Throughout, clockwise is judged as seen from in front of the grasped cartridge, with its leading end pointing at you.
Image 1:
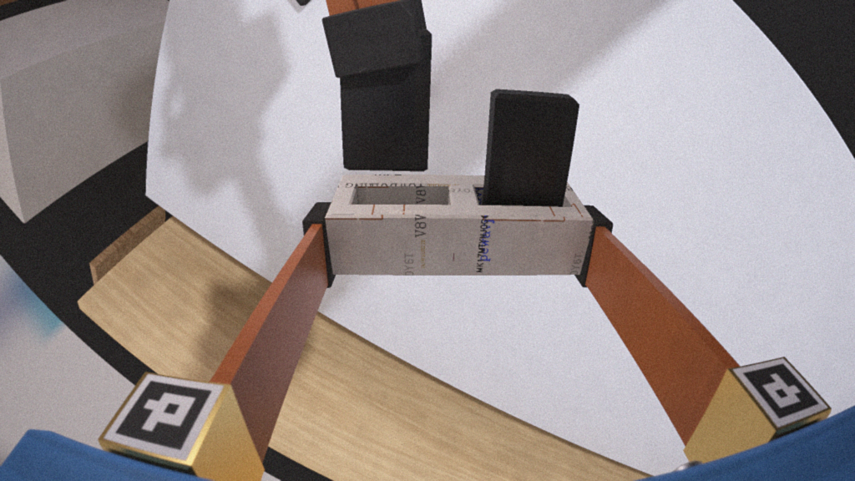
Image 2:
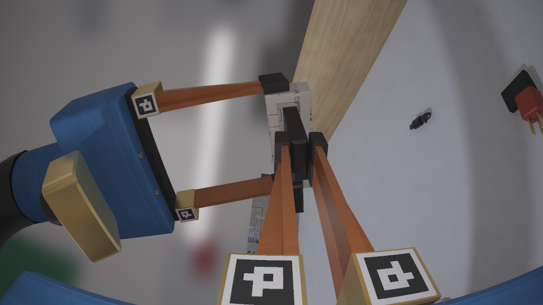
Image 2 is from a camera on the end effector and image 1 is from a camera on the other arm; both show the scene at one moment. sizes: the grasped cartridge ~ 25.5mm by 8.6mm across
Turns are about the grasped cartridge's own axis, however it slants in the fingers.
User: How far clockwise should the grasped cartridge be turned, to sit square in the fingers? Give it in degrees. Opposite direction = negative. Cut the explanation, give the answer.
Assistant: -5

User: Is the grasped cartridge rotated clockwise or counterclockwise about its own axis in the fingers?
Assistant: clockwise
